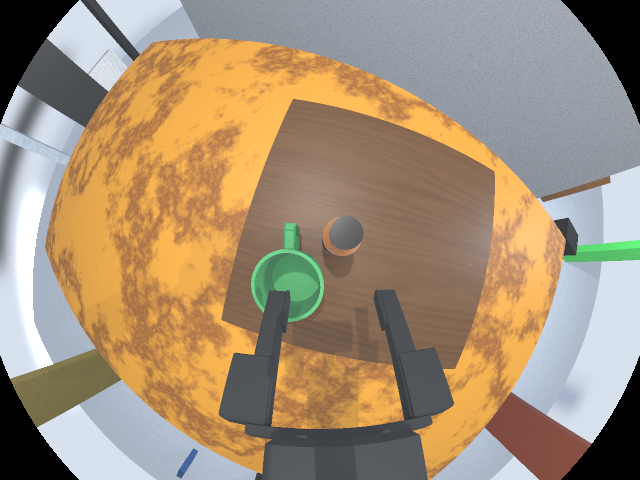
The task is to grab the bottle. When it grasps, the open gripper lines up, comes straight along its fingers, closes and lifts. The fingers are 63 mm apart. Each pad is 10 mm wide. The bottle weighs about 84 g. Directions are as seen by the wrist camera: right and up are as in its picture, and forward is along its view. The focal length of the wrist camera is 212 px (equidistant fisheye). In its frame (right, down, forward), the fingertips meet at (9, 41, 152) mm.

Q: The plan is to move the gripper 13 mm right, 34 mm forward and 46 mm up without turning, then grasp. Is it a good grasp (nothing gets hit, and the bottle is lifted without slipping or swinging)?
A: Yes

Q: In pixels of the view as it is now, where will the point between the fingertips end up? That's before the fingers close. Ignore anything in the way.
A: (344, 234)

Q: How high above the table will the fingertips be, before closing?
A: 101 mm
